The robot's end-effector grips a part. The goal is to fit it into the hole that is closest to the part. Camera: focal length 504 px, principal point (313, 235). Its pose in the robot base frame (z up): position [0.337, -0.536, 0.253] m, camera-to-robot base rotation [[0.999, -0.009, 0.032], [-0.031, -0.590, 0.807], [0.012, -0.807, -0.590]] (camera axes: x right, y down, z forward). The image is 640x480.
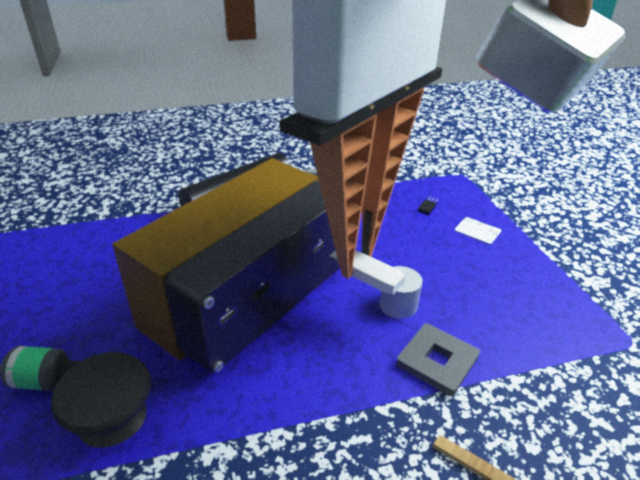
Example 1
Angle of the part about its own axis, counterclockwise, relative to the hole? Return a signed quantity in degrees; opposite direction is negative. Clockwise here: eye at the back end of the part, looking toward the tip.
0

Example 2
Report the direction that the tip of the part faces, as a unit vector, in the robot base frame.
[-0.77, 0.64, 0.00]

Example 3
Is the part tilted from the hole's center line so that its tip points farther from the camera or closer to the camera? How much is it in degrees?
0°

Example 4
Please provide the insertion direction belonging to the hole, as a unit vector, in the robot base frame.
[-0.76, 0.65, 0.00]
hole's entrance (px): (319, 246)
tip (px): (334, 253)
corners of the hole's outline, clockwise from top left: (313, 247), (325, 239), (324, 245), (313, 253)
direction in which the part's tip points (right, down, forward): [-0.79, -0.37, 0.49]
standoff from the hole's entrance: 12.7 mm
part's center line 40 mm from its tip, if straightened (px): (385, 278)
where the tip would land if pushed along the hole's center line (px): (319, 246)
